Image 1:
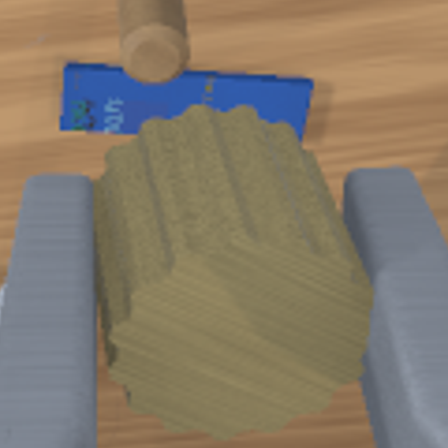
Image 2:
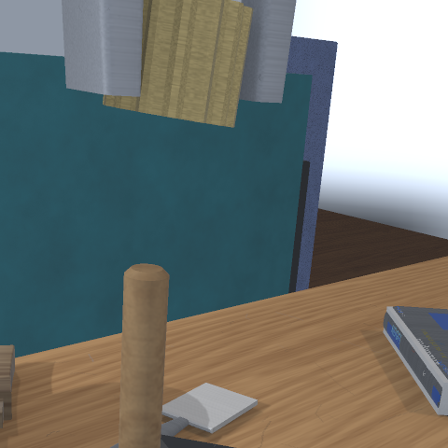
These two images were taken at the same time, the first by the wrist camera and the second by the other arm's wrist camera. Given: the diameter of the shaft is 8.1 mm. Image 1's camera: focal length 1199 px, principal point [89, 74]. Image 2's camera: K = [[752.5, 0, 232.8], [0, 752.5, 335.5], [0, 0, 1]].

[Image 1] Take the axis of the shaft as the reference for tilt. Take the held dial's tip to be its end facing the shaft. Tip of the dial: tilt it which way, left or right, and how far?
6° to the right
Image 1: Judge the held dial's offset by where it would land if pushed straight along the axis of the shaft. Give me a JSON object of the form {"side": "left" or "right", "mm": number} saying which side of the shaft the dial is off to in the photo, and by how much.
{"side": "right", "mm": 3.5}
